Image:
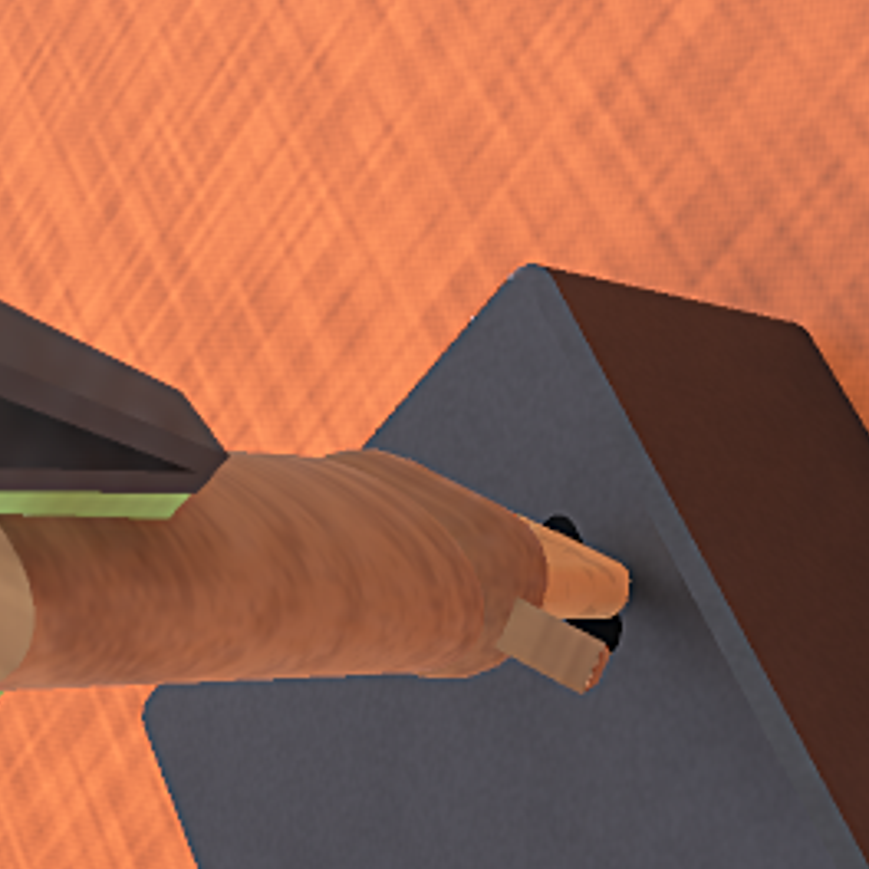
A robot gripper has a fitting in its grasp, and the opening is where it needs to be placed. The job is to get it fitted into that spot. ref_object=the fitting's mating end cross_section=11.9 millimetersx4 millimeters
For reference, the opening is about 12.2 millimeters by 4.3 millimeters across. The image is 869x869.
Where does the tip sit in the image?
[584, 565]

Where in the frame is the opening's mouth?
[577, 586]

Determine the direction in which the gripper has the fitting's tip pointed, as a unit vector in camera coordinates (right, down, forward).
[0.65, -0.02, 0.76]

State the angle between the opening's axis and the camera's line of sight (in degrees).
45.8°

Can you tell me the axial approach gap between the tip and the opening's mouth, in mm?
1.3 mm

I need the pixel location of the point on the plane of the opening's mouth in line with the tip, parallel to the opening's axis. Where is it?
[598, 567]

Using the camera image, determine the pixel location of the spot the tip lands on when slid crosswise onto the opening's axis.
[563, 584]

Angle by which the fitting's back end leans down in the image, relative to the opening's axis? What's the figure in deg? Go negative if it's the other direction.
3.8

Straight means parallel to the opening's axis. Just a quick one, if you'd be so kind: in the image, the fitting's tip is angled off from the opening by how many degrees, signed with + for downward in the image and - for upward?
-3.8°

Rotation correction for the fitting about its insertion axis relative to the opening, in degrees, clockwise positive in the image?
+26.6

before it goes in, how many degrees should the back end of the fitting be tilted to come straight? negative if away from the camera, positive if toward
-19.6°

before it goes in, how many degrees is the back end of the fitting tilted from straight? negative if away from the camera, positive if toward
+19.6°

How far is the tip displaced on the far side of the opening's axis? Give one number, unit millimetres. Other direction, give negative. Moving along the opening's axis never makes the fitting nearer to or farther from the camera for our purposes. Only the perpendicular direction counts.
-1.7

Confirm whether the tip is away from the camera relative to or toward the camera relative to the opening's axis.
toward
